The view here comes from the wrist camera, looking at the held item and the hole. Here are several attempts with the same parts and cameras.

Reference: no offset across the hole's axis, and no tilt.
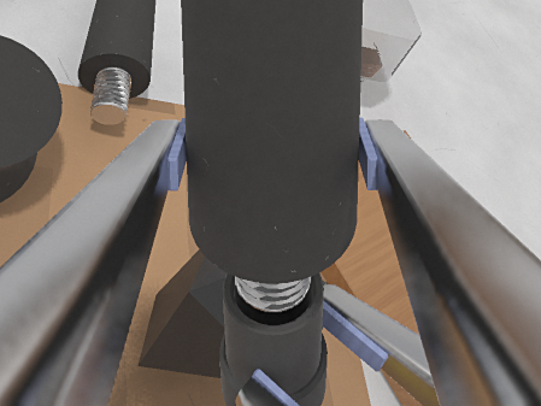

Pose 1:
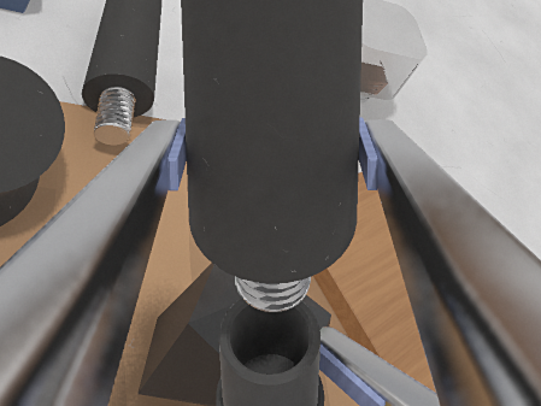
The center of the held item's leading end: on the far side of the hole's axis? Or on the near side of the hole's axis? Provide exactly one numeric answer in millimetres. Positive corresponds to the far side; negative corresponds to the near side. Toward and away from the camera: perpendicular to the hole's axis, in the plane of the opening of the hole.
5.4

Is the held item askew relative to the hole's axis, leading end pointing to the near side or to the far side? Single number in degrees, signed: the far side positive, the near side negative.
0

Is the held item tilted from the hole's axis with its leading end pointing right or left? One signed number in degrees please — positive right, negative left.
0
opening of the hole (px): (269, 333)

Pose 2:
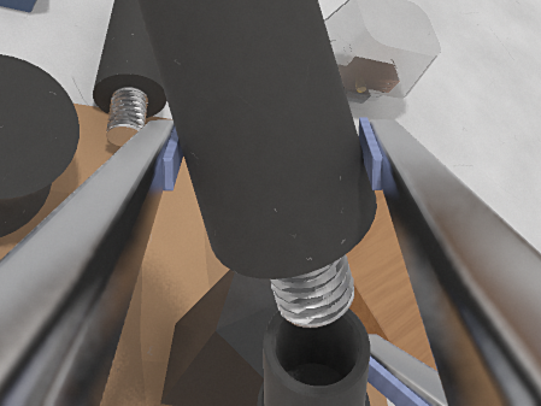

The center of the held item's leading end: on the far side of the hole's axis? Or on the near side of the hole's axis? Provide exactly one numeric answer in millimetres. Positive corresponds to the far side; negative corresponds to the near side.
4.5

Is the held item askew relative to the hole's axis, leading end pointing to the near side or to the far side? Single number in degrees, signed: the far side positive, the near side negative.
-9

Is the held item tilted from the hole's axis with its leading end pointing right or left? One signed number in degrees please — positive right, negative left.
15
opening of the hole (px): (316, 342)

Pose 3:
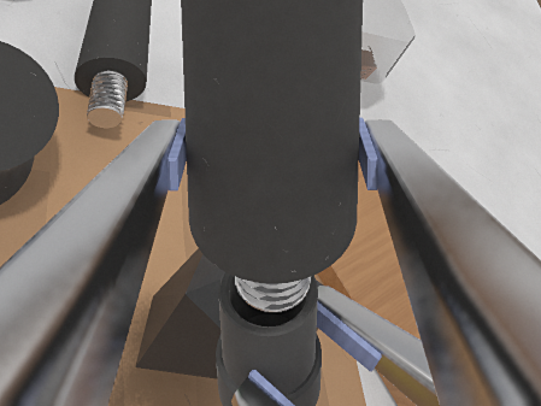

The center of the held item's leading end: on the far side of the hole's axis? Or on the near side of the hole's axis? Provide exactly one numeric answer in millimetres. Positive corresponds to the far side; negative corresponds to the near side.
-1.6

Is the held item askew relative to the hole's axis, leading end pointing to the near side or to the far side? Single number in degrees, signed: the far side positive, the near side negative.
0

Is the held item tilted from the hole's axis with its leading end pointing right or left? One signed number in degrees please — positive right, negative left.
0
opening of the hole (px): (268, 288)

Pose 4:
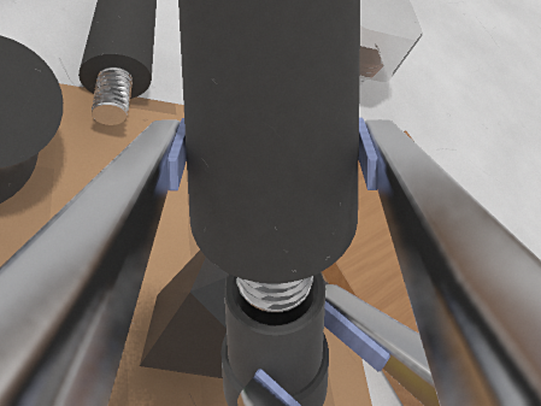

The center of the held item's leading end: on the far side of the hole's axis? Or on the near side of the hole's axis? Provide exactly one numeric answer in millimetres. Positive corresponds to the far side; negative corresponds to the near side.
0.0

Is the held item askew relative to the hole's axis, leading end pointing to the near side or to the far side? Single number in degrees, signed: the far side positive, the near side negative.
0

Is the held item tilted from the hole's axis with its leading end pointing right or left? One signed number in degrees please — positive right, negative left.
1
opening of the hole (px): (274, 286)

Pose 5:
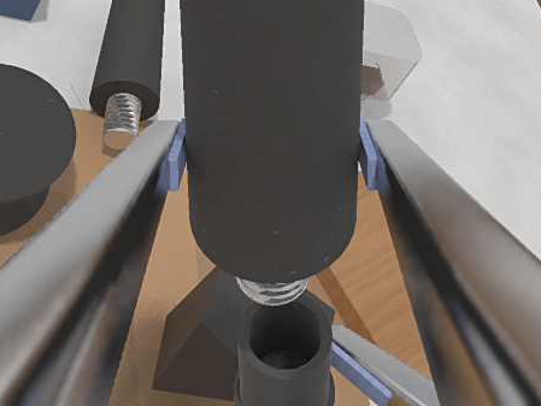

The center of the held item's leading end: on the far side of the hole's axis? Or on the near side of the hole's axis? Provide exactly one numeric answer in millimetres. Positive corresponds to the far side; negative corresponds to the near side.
0.4

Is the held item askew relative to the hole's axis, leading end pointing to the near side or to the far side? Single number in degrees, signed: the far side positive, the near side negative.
3

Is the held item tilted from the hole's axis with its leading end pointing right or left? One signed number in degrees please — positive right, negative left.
0
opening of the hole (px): (284, 331)

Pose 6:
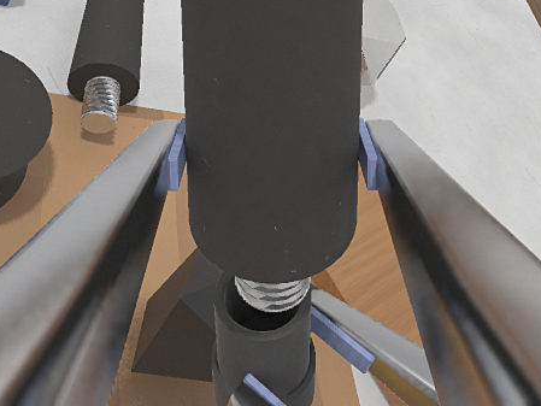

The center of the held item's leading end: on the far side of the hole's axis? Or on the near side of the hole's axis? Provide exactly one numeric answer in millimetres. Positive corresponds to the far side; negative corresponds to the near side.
-2.5

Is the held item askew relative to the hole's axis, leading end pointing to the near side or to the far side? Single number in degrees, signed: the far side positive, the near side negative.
0

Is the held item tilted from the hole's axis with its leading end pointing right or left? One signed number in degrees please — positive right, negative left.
0
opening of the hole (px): (262, 293)

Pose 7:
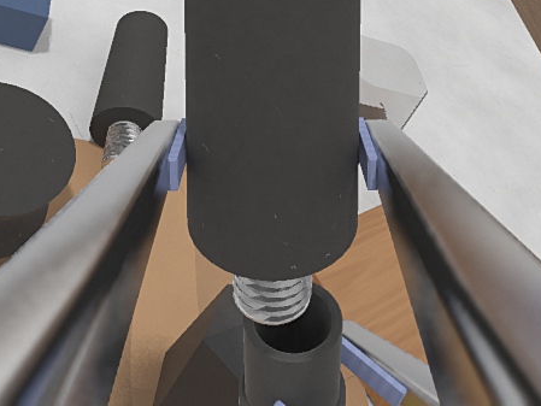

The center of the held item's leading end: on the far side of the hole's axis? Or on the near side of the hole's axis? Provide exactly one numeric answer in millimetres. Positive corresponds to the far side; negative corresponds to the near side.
-3.8

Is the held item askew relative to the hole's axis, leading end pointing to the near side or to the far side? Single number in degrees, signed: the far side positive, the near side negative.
-1

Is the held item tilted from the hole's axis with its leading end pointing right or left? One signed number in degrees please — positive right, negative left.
0
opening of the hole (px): (292, 316)
